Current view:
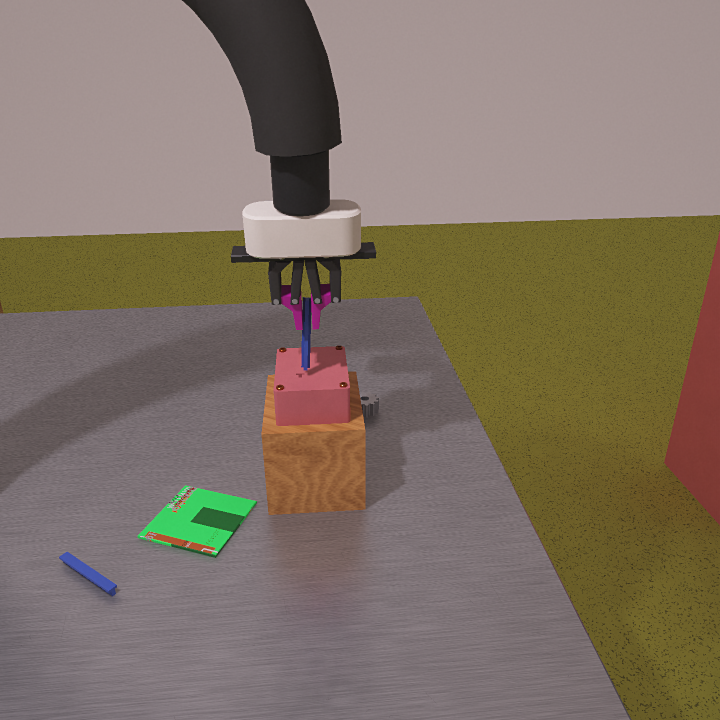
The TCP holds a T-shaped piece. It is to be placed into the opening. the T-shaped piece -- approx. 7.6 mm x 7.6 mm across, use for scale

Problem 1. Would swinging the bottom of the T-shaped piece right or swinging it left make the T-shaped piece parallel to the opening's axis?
right
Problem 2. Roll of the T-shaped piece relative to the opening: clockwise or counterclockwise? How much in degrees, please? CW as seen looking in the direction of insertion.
Unclear from this view: probably between 41.0 deg clockwise and 13.0 deg counterclockwise. A closer look or another angle would help.
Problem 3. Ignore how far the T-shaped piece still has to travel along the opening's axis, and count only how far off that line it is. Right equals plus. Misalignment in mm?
4.9 mm
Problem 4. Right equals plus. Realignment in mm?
-4.9 mm
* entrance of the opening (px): [300, 375]
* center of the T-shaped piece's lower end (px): [305, 368]
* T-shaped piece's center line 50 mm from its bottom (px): [306, 315]
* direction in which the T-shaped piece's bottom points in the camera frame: [-0.06, 0.90, 0.44]
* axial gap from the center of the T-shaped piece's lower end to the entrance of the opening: 6.5 mm
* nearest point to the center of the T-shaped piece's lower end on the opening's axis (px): [299, 368]
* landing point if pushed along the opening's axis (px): [305, 375]
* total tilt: 3.7 deg
